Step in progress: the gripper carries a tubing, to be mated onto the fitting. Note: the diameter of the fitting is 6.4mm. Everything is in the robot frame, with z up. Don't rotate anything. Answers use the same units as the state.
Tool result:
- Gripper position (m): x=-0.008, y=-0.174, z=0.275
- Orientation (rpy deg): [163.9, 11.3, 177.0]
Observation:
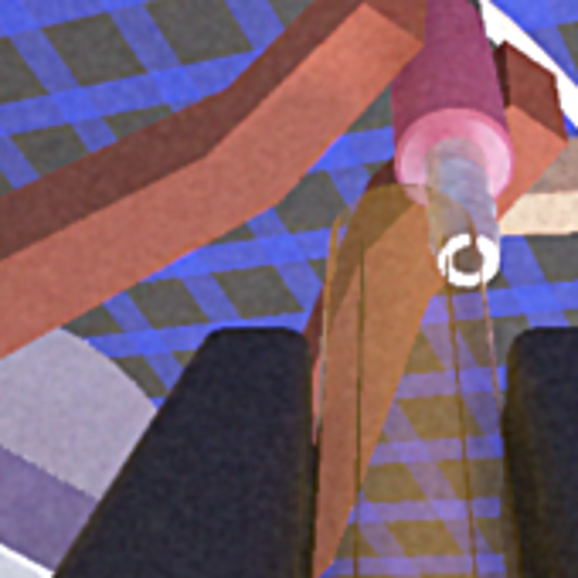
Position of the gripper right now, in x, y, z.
x=-0.008, y=-0.174, z=0.275
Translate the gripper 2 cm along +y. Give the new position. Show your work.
Now at x=-0.008, y=-0.174, z=0.275
Move by x=0.000, y=0.020, z=0.000
x: -0.008 + 0.000 = -0.008
y: -0.174 + 0.020 = -0.154
z: 0.275 + 0.000 = 0.275
Answer: x=-0.008, y=-0.154, z=0.275
